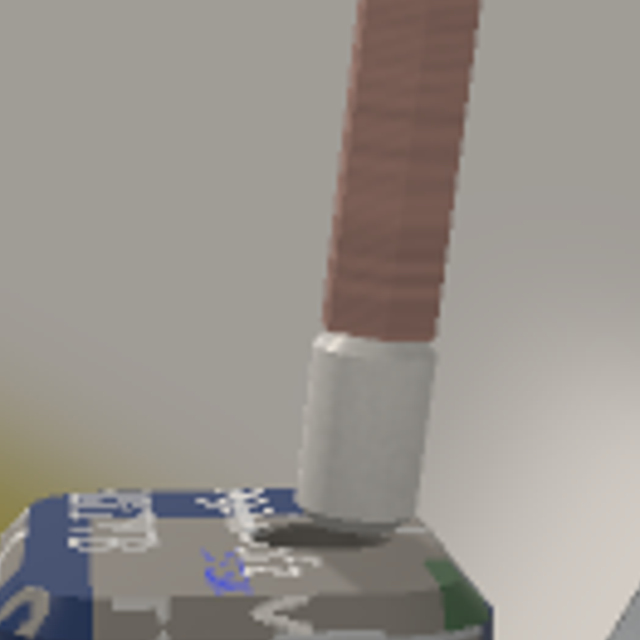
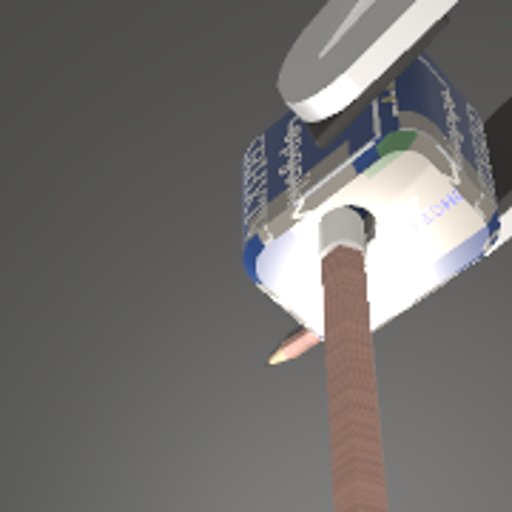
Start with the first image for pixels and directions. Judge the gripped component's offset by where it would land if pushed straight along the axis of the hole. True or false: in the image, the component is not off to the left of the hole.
True
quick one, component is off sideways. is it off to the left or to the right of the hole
to the right
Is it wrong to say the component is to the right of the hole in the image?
No
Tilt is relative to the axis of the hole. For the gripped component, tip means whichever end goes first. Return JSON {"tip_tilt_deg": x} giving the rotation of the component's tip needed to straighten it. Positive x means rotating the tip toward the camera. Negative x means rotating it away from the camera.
{"tip_tilt_deg": 4}
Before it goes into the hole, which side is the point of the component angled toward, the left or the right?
It's angled toward the left.
